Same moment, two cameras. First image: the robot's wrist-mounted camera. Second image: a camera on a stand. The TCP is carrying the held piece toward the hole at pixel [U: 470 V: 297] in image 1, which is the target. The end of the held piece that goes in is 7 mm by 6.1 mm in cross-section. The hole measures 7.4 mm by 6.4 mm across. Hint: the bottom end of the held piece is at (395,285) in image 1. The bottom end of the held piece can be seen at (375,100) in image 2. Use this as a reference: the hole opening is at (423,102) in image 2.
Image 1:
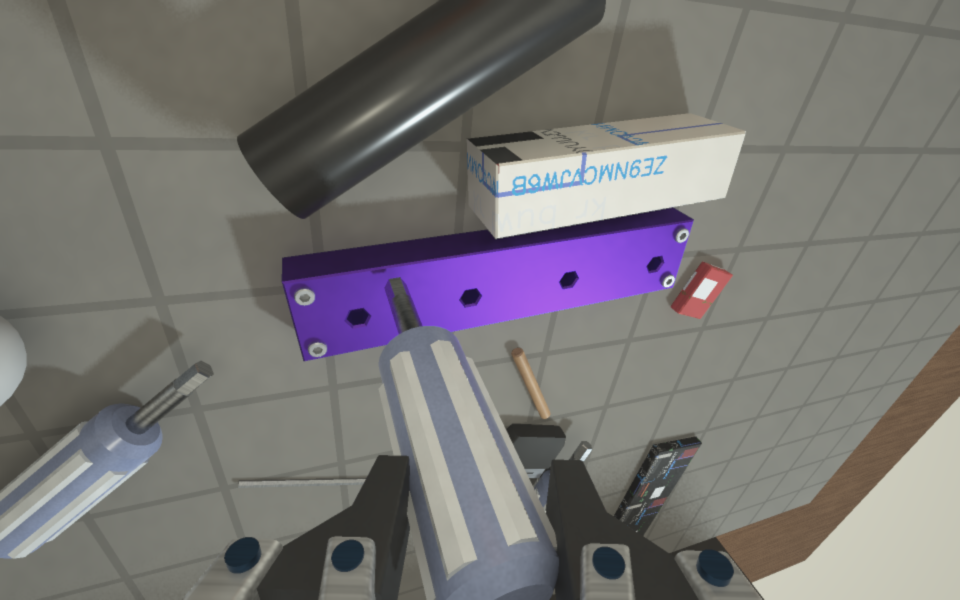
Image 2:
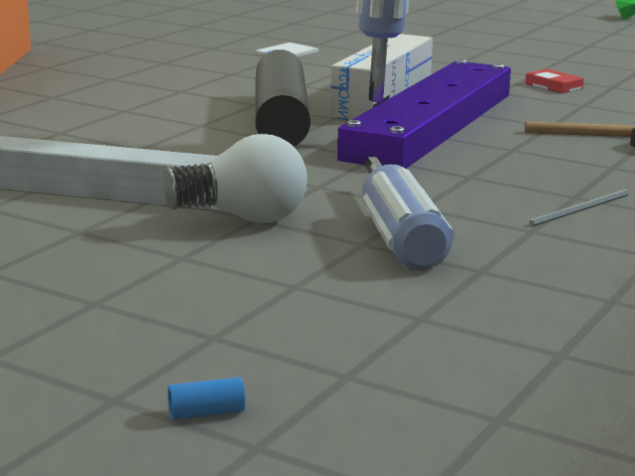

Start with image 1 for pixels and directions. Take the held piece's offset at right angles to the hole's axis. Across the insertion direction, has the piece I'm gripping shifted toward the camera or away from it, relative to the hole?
It has shifted toward the camera.
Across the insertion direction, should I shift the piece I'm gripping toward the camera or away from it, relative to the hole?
I should shift it away from the camera.
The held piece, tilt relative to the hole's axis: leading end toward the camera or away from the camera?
Toward
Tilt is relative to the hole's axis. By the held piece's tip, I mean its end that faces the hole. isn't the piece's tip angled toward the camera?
yes
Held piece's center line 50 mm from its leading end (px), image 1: (436,402)
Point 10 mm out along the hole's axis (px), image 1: (479,313)
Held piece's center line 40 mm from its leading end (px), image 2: (381,16)
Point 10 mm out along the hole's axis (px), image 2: (424,81)
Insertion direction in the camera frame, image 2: [-0.02, 0.93, 0.36]
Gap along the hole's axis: 0.0051 m
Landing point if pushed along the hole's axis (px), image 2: (375,111)
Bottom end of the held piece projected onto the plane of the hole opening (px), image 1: (392,277)
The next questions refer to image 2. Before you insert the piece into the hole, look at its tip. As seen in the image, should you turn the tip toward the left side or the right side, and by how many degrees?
The right side, 2.2 degrees
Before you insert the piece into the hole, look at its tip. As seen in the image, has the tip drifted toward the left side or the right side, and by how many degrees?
The left side, 2.2 degrees
